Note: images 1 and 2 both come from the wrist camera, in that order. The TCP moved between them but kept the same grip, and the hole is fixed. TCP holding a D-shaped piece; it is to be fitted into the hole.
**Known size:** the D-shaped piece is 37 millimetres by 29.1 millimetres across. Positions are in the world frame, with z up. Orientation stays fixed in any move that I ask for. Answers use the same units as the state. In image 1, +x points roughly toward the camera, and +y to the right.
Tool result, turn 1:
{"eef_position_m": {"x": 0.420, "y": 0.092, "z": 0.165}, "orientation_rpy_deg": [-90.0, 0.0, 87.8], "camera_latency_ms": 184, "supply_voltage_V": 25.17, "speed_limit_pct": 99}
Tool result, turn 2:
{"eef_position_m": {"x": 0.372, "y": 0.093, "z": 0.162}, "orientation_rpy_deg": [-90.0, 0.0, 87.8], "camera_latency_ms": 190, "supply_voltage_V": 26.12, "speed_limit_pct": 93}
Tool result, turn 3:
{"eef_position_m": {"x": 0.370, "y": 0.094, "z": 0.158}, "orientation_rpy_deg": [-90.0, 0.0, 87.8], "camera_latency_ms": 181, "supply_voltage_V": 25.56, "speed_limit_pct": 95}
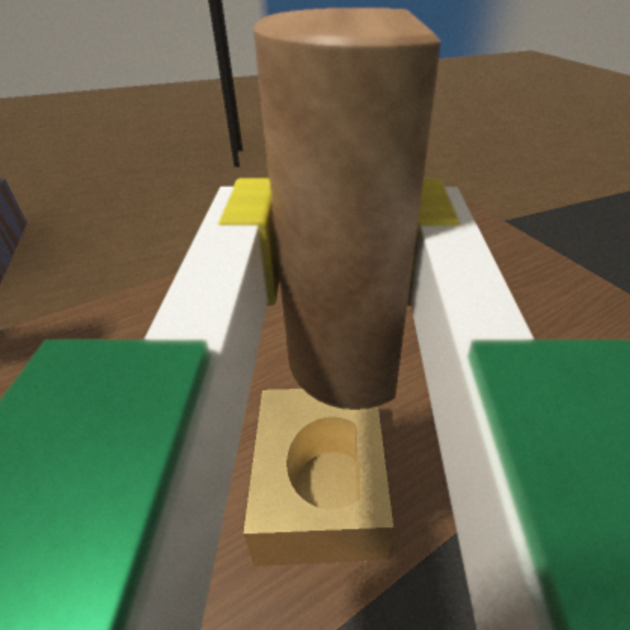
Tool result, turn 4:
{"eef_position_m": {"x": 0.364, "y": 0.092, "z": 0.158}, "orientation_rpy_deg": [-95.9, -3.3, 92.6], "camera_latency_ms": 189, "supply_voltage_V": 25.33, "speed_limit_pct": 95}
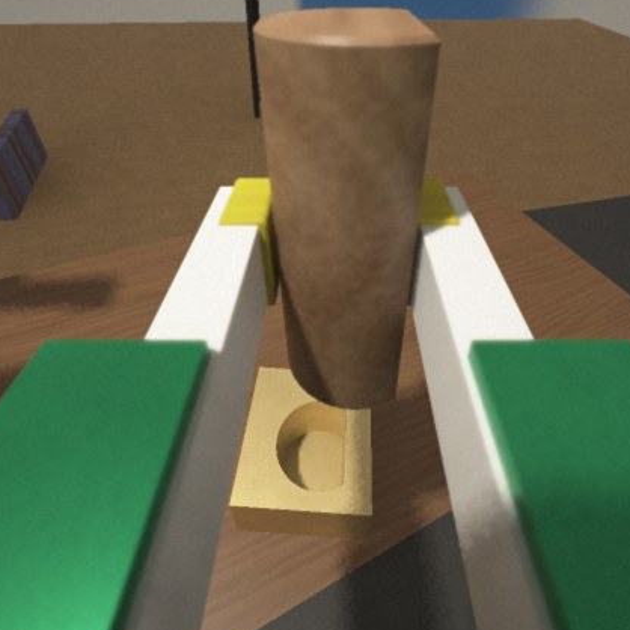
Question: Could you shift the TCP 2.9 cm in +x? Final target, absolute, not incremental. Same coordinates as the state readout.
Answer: {"x": 0.393, "y": 0.092, "z": 0.158}
